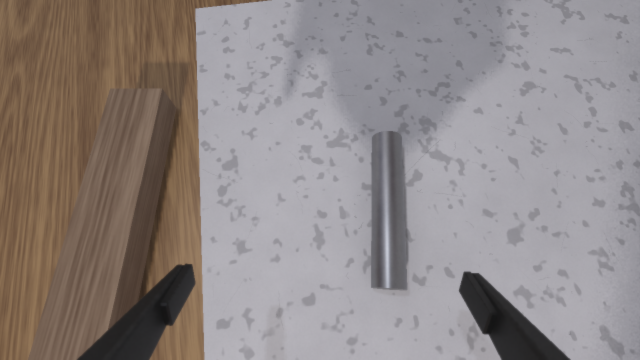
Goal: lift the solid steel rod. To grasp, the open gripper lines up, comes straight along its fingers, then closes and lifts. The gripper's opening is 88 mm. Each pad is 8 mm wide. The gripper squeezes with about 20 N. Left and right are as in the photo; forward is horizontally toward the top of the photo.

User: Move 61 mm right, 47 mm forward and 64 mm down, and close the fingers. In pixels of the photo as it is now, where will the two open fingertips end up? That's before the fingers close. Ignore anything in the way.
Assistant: (351, 198) and (500, 202)

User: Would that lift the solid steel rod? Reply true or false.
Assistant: true

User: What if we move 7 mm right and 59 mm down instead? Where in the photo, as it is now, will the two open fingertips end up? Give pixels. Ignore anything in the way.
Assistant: (251, 282) and (423, 287)

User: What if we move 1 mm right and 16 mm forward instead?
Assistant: (204, 225) and (455, 232)

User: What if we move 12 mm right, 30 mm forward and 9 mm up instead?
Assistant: (234, 178) and (494, 186)
